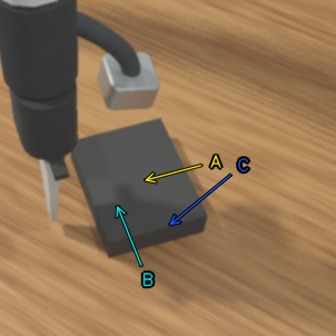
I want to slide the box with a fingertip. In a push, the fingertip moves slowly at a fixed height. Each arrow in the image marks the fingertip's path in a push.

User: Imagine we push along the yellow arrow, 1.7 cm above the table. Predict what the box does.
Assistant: It slides along with almost no turn.
